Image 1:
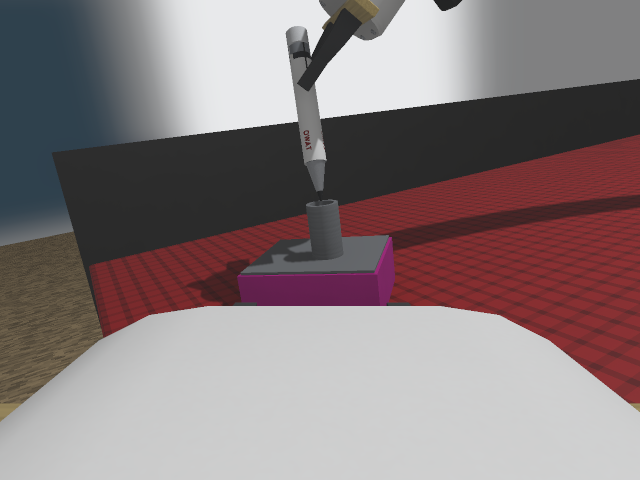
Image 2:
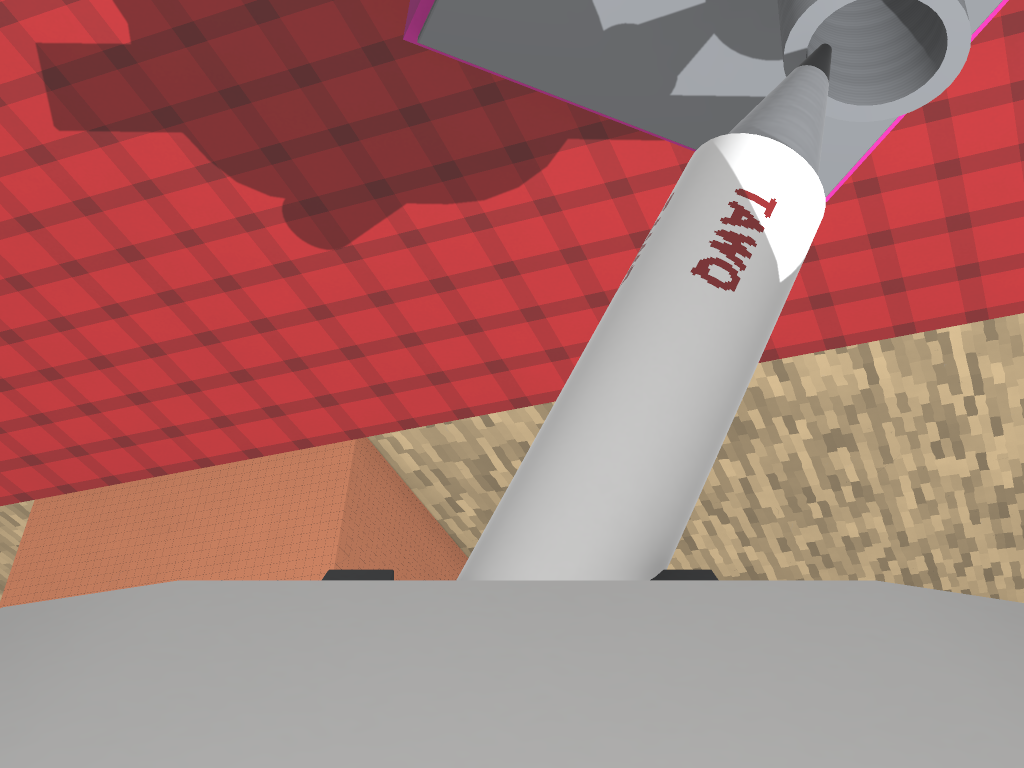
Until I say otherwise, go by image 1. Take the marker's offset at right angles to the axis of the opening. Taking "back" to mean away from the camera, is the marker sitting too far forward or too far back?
too far back
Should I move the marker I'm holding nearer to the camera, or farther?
I should move it nearer.
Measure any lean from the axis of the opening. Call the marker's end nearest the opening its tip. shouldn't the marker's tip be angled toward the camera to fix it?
no
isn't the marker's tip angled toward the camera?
yes
